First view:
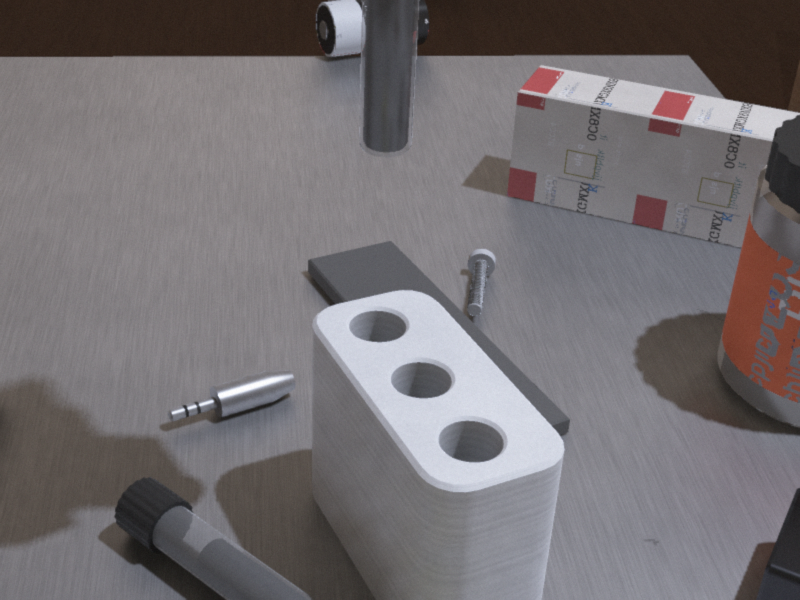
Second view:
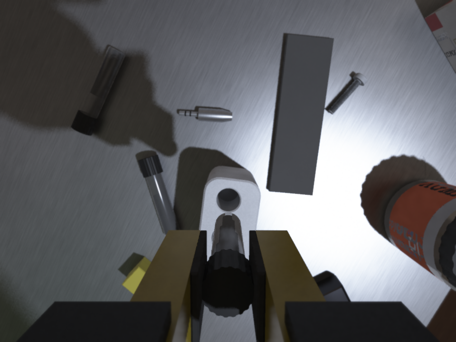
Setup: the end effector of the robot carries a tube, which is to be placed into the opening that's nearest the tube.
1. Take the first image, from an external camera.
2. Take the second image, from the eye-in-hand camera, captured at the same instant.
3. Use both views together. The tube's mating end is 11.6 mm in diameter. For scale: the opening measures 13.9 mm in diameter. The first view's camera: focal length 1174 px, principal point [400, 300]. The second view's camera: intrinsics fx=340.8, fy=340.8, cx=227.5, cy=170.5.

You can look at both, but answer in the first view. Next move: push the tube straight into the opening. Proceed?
Yes. It's lined up and straight, so push it straight in.
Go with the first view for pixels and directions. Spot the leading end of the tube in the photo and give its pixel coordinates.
[385, 146]
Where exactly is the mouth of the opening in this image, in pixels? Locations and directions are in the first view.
[377, 323]
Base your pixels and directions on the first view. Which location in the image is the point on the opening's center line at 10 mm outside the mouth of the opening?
[379, 289]
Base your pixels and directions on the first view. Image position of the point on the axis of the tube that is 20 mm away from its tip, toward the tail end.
[388, 60]
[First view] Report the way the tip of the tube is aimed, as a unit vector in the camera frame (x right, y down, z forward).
[-0.04, 0.84, 0.54]
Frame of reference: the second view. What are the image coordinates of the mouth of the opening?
[228, 200]
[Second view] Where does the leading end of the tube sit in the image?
[227, 224]
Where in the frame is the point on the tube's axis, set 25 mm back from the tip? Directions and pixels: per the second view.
[227, 244]
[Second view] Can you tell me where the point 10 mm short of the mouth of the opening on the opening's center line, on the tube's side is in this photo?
[228, 204]
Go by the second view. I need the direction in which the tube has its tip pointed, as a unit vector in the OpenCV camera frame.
[0.00, -0.14, 0.99]
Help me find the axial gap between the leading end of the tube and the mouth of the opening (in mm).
47
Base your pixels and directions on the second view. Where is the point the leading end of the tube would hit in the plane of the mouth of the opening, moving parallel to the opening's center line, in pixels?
[227, 200]
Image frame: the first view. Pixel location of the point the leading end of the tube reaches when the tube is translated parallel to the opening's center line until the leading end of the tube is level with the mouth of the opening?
[378, 324]
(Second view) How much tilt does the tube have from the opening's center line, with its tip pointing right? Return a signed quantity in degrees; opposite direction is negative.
0
